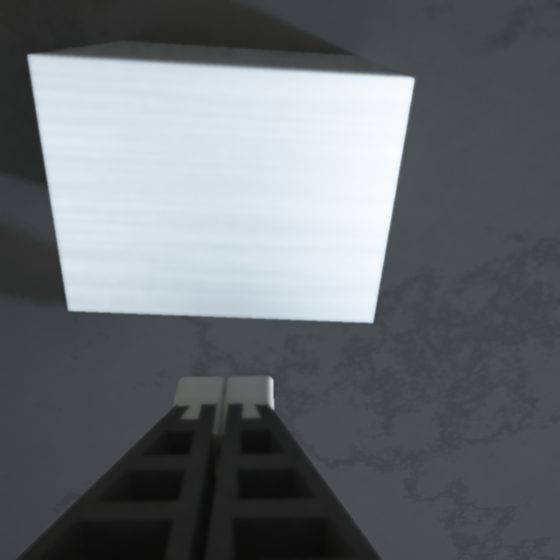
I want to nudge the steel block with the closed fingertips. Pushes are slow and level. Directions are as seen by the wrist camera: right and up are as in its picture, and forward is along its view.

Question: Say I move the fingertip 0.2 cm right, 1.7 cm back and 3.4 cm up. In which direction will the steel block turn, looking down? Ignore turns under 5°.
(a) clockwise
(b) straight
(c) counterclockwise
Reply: b

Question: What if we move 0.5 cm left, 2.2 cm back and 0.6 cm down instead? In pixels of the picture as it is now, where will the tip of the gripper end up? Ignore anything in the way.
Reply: (188, 462)

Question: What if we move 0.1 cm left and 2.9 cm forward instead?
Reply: (234, 373)

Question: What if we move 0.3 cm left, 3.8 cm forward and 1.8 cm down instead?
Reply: (229, 427)
